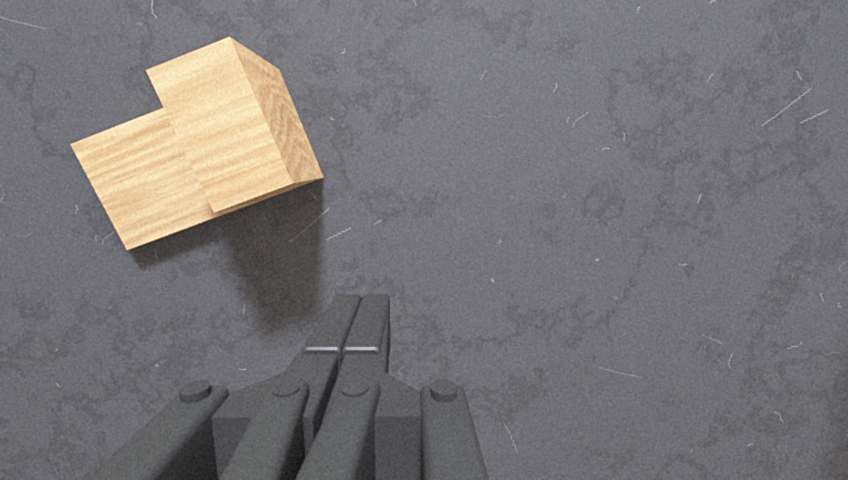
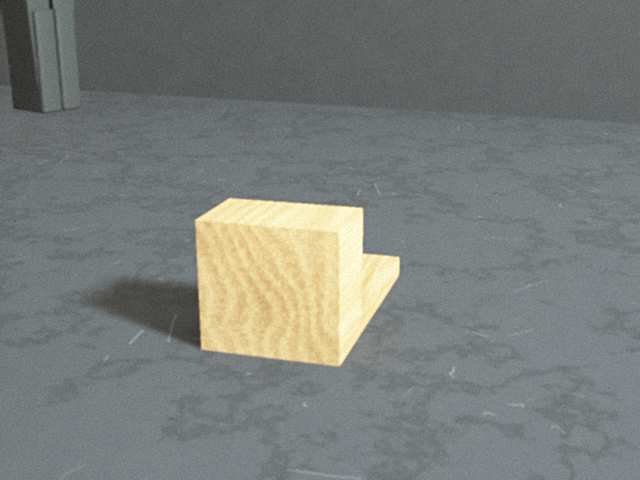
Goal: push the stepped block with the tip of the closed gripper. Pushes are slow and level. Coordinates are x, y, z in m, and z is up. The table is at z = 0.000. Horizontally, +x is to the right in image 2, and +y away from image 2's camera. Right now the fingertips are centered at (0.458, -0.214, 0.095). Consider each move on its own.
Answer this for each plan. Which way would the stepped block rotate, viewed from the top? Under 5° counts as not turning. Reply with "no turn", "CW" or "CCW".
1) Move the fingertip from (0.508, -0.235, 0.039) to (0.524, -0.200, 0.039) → CW
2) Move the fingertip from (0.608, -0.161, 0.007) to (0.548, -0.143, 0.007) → CCW
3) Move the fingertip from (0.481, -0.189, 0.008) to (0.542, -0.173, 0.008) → CW
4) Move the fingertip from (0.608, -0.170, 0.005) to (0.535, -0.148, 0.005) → CCW
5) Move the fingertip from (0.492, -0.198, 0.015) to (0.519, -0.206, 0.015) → CCW
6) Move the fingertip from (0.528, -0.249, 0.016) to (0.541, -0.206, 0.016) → no turn
